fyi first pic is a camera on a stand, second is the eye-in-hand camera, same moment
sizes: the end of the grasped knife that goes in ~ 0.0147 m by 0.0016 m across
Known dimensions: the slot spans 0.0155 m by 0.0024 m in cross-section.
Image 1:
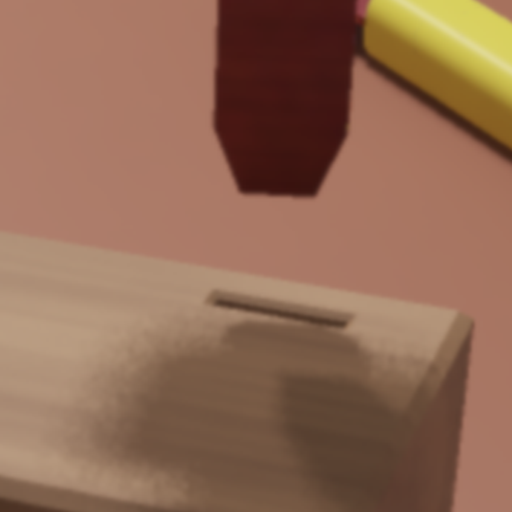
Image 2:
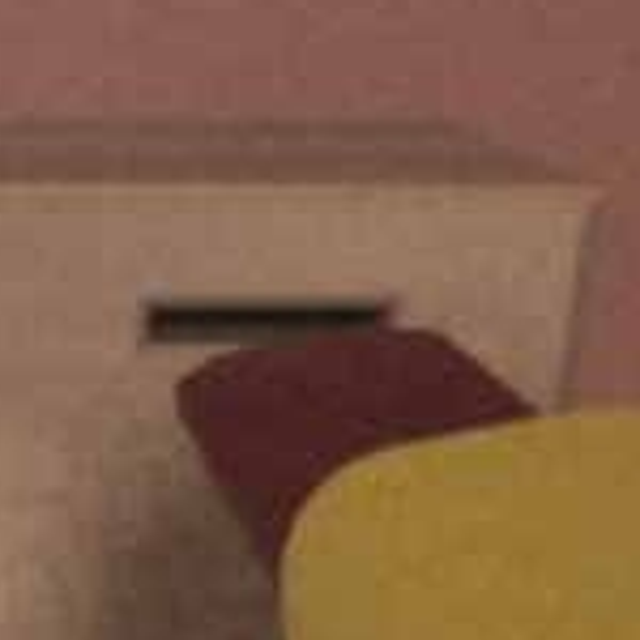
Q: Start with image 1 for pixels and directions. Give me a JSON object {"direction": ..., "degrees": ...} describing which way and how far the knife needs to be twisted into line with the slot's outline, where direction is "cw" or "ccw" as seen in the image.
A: {"direction": "cw", "degrees": 12}
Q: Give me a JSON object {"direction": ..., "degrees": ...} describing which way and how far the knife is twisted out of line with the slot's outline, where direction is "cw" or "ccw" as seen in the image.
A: {"direction": "ccw", "degrees": 12}
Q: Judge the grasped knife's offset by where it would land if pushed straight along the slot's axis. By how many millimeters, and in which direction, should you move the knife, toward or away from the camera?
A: 1.5 mm toward the camera
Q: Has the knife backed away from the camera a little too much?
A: Yes
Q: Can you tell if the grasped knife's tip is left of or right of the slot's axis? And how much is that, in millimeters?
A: left, 1.1 mm
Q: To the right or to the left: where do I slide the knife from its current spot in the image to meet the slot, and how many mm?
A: To the right, 1.1 mm
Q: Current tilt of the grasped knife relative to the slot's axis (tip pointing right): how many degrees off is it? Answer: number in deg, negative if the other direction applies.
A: 1
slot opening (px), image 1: (279, 309)
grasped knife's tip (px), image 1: (277, 194)
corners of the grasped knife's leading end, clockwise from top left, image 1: (240, 191), (315, 195), (315, 198), (239, 194)
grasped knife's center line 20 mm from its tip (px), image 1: (286, 24)
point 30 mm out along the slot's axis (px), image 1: (296, 60)
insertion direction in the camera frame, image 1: [0.02, 0.81, 0.59]
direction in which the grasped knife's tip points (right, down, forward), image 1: [0.03, 0.81, 0.58]
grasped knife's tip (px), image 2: (285, 346)
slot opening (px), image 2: (271, 328)
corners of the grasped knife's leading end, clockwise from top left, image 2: (213, 354), (356, 324), (357, 338), (215, 367)
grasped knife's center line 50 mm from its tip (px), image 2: (473, 567)
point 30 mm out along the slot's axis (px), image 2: (361, 424)
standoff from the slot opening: 13.4 mm
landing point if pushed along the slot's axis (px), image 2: (251, 309)
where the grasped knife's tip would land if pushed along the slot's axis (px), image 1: (270, 302)
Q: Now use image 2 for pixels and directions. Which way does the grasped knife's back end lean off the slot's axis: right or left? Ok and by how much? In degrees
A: left, 1°
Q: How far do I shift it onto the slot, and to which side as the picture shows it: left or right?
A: 1.4 mm to the right
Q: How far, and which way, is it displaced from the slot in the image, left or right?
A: 1.4 mm left
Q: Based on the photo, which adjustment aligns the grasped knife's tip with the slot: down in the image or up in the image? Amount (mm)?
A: down, 1.2 mm
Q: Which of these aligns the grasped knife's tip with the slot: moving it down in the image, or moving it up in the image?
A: down
